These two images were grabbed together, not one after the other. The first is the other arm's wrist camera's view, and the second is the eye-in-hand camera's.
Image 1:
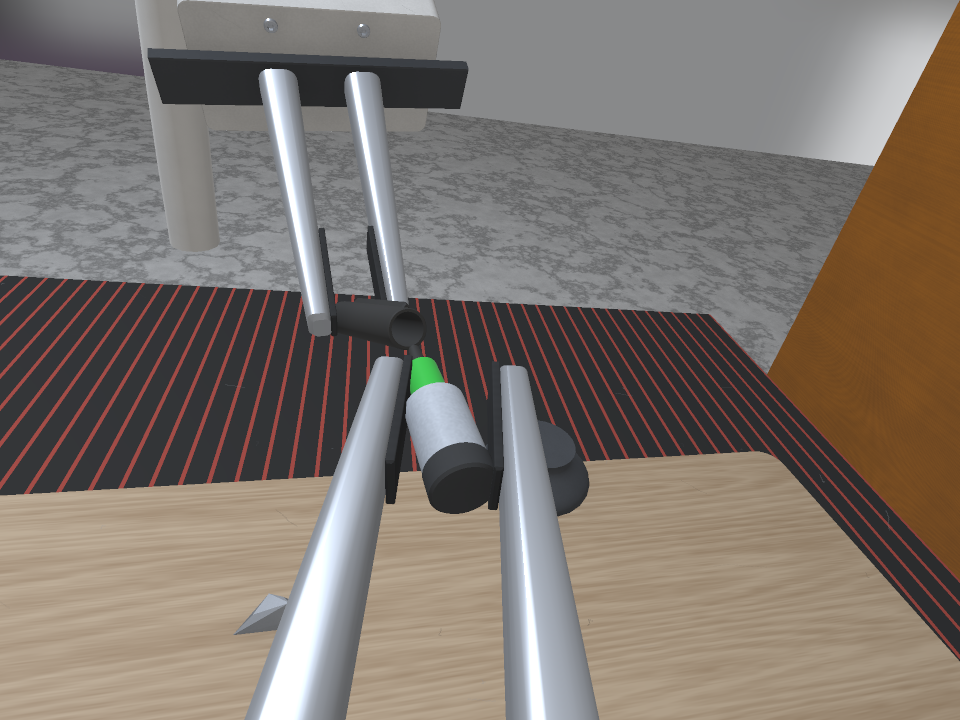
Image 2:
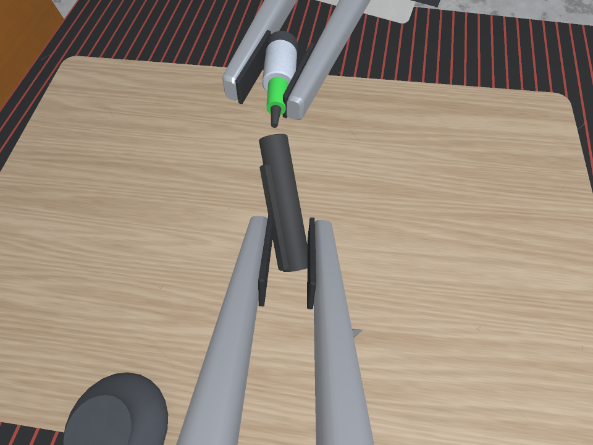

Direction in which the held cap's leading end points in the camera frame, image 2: [-0.18, -0.98, -0.03]

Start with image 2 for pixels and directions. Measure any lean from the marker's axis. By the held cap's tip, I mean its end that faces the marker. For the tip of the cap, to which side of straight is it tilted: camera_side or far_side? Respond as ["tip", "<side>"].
["tip", "camera_side"]
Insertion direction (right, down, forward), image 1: [0.30, 0.59, -0.75]

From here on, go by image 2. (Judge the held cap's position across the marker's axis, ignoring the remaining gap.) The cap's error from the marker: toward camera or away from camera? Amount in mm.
Toward camera, 1 mm.

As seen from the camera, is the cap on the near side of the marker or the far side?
near
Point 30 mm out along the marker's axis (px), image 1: (393, 292)
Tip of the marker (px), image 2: (274, 125)
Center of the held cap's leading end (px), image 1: (407, 329)
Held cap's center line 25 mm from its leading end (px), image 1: (374, 323)
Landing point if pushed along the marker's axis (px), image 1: (413, 344)
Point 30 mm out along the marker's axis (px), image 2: (268, 187)
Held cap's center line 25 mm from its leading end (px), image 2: (284, 199)
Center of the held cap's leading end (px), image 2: (273, 137)

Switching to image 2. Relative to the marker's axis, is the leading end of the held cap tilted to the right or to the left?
Left

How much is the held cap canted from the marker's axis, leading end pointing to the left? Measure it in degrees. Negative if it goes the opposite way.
16
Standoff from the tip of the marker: 7 mm
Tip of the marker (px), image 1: (413, 349)
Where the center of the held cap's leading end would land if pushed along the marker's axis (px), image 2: (274, 123)
